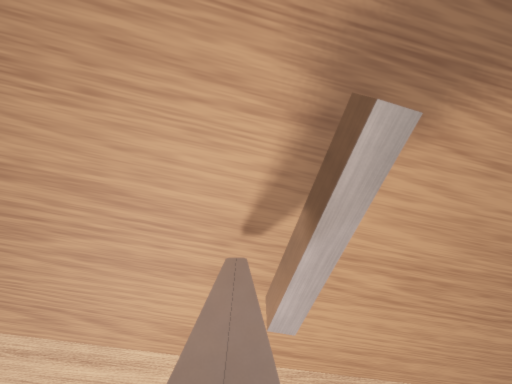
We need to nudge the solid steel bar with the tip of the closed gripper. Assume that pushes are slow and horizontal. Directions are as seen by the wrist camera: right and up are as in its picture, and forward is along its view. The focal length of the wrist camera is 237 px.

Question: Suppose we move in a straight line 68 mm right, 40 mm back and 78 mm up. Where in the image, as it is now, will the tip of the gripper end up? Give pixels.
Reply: (370, 124)

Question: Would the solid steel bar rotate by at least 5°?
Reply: Yes

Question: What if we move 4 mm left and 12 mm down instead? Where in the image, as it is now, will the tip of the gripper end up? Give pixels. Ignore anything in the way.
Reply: (229, 278)

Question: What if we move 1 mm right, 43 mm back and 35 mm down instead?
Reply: (230, 360)

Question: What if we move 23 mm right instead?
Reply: (271, 260)
